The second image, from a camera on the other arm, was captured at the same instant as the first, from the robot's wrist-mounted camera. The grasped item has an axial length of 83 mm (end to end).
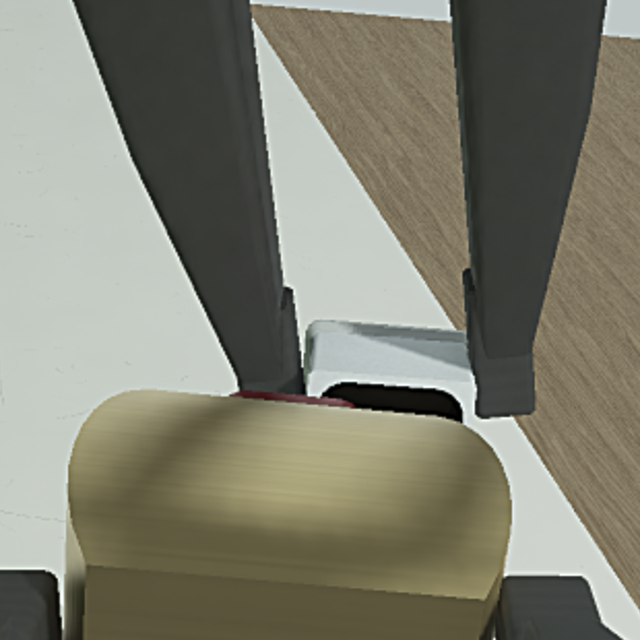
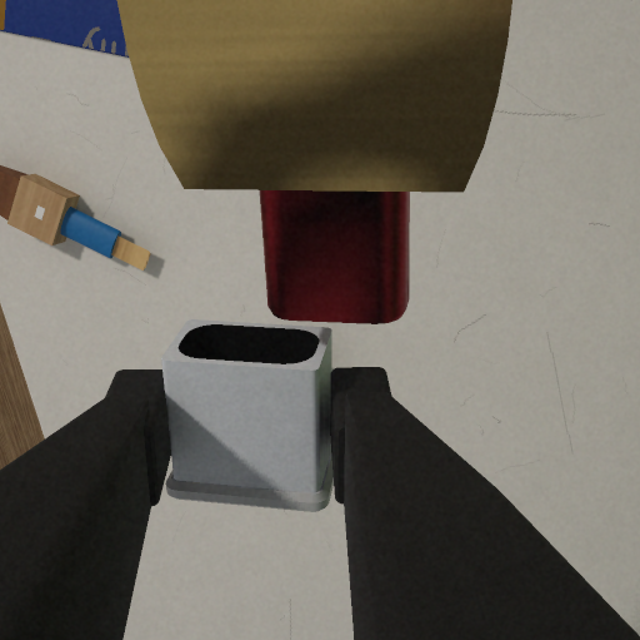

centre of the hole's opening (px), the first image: (388, 425)
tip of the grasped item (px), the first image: (289, 431)
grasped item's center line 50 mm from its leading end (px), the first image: (283, 559)
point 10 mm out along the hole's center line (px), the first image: (389, 445)
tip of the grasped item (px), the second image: (338, 307)
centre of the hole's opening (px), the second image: (249, 343)
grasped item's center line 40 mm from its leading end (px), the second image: (330, 51)
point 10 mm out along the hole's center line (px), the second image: (246, 289)
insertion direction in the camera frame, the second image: [0.02, 0.89, 0.46]
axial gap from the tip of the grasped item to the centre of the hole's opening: 7.9 mm
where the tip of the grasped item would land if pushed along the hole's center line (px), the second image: (338, 350)
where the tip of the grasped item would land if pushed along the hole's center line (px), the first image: (291, 415)
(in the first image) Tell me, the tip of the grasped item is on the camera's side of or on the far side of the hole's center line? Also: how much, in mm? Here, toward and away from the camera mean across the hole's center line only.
camera's side, 0.9 mm
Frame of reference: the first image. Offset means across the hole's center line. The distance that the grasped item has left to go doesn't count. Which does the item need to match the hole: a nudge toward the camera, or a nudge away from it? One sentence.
It needs a nudge away from the camera.
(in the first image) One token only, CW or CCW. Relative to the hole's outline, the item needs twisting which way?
CCW
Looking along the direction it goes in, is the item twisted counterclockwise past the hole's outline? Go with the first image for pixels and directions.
No.
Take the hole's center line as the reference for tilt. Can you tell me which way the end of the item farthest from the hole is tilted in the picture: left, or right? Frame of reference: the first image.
Right
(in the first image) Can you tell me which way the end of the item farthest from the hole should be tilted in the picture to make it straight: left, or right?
Left
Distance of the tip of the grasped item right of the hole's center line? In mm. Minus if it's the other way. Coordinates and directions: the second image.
15.2
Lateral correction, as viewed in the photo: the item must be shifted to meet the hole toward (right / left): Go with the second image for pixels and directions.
Left
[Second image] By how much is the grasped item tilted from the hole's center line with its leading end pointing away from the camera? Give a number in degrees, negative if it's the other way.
0
